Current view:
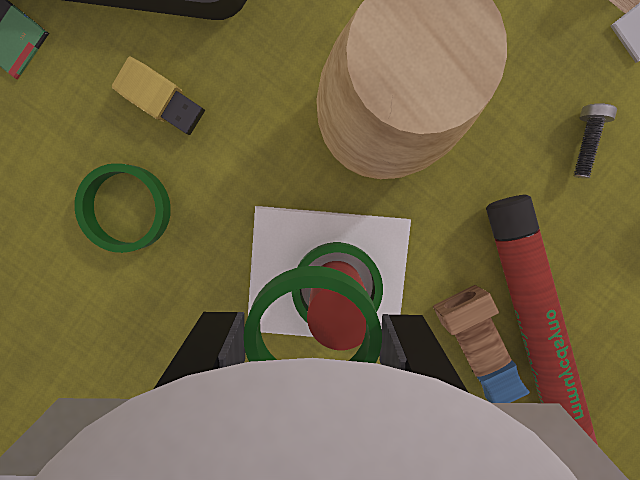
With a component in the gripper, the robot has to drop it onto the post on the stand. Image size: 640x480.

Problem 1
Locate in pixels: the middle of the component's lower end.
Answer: [313, 326]

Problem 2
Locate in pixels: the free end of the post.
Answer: [341, 317]

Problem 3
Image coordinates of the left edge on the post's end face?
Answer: [307, 318]

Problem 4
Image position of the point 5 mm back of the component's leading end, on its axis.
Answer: [313, 335]

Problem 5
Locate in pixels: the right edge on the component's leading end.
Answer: [377, 324]

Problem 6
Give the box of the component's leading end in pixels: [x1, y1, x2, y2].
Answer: [249, 265, 377, 382]

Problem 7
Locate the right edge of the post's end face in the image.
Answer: [375, 317]

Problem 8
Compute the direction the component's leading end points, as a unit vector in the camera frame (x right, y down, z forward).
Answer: [-0.01, -0.25, 0.97]

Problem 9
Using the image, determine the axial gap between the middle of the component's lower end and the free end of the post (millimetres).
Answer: 8.6 mm

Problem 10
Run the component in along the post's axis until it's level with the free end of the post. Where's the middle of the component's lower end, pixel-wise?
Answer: [314, 316]

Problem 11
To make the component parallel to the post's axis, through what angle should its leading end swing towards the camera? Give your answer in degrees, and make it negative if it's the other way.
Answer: -9

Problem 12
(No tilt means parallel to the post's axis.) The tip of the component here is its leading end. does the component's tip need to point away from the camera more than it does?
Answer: yes

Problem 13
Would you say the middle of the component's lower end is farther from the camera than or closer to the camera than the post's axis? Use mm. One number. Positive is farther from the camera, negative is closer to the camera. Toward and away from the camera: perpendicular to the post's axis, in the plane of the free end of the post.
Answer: -0.5

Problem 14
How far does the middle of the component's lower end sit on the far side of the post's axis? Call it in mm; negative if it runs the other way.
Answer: -0.5

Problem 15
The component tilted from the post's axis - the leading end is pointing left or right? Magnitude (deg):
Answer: left, 1 degree

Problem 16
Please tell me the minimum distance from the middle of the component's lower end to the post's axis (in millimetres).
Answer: 8.1 mm
